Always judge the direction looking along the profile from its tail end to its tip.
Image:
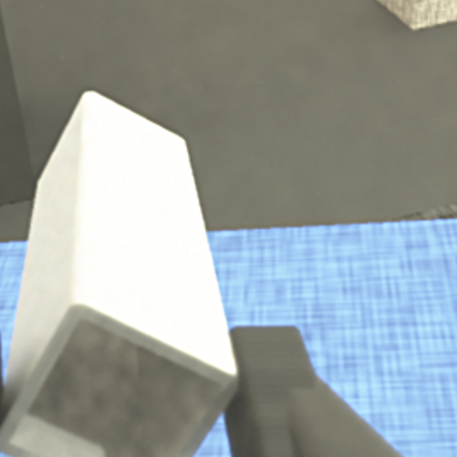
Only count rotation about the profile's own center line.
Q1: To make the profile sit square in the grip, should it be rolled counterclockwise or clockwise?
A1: counterclockwise
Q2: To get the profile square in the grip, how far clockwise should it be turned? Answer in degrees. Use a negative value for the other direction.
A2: -28
